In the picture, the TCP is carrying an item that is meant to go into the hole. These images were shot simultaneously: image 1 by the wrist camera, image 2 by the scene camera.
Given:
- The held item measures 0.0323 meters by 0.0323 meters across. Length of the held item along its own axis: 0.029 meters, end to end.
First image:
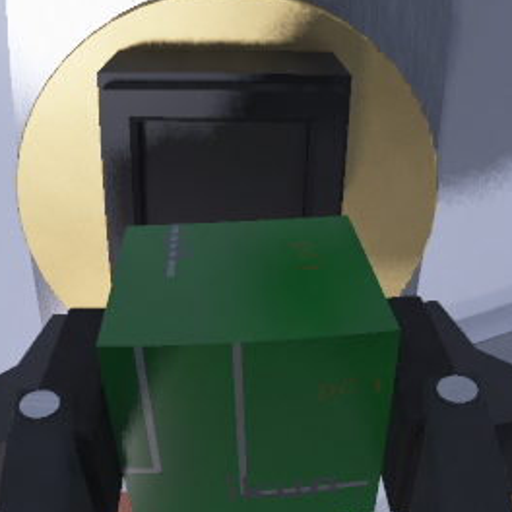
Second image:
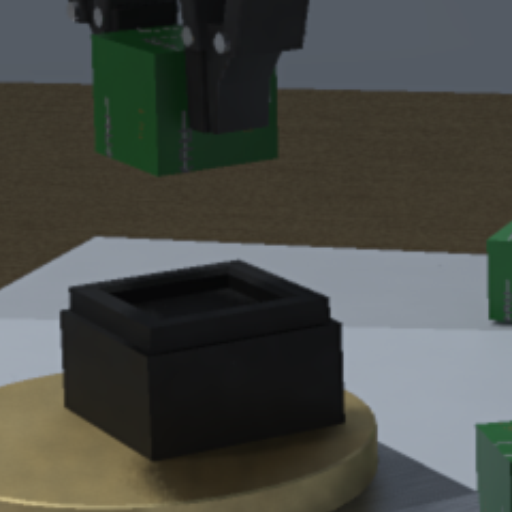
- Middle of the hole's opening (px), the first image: [222, 204]
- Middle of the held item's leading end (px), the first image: [241, 313]
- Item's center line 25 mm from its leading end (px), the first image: [251, 425]
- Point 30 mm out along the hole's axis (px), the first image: [220, 282]
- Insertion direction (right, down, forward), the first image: [-0.02, -0.31, 0.95]
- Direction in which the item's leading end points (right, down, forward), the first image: [-0.06, -0.30, 0.95]
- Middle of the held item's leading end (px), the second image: [186, 155]
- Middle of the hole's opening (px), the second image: [196, 291]
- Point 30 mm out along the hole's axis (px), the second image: [191, 171]
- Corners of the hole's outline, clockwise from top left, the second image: [104, 288], [227, 268], [291, 295], [163, 317]
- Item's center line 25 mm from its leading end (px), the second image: [183, 52]
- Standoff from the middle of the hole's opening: 34.8 mm
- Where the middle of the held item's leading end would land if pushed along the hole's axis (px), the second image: [192, 296]
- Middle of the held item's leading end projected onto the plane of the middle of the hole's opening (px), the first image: [238, 217]

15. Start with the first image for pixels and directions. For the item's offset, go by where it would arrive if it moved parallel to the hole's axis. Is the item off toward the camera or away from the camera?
away from the camera

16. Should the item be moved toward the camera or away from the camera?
toward the camera

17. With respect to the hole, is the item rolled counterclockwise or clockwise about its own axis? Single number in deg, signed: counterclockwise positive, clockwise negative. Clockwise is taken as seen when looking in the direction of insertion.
3

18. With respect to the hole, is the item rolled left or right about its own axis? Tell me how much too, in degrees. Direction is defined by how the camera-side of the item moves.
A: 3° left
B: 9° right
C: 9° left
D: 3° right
A

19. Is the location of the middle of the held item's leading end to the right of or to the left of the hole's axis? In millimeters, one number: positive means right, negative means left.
3.3

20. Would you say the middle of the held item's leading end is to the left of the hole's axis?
No

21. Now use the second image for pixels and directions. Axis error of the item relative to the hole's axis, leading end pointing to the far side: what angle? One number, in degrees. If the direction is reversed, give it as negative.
2
